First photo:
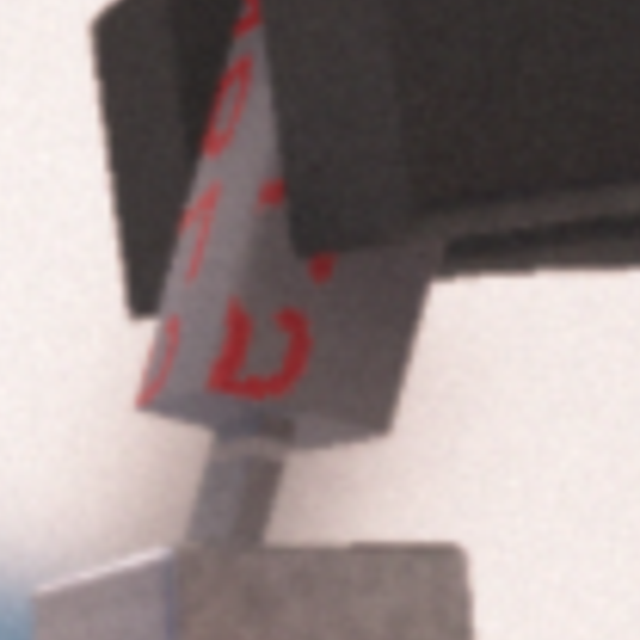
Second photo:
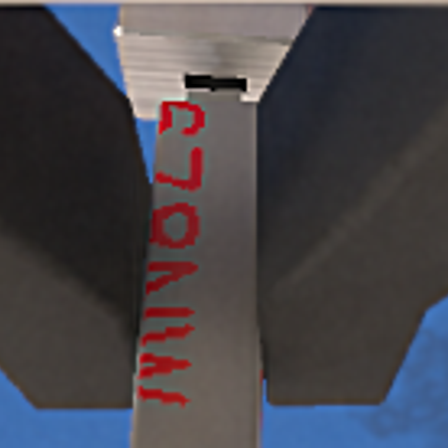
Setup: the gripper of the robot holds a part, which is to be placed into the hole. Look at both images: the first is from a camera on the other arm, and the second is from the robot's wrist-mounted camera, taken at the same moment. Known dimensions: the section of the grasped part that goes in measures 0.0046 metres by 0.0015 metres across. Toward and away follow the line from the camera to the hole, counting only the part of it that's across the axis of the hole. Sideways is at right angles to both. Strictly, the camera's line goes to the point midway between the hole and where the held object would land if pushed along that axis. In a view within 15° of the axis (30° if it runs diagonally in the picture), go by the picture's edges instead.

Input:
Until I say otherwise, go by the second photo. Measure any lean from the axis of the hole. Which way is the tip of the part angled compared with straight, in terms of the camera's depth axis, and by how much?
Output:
Away from the camera, 17°
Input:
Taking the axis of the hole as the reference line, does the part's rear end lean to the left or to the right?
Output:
Right
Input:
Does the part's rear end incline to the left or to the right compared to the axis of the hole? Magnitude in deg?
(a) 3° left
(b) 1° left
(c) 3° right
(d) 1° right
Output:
c
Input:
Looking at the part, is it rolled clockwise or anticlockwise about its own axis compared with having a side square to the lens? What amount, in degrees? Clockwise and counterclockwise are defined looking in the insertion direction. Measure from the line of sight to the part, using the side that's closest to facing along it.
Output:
Anticlockwise, 5°
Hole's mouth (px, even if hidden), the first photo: (230, 566)
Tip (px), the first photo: (222, 541)
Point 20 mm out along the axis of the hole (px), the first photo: (203, 135)
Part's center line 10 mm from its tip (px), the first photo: (282, 325)
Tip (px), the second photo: (214, 97)
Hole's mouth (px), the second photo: (215, 83)
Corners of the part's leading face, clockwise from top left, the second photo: (186, 90), (242, 90), (243, 104), (187, 104)
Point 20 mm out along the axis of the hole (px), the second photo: (185, 297)
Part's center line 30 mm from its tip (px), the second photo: (202, 371)
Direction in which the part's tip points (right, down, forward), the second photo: [-0.05, -0.73, 0.68]
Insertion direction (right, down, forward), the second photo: [0.06, -0.89, 0.46]
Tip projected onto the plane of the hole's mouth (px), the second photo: (216, 86)
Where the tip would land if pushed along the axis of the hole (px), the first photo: (224, 566)
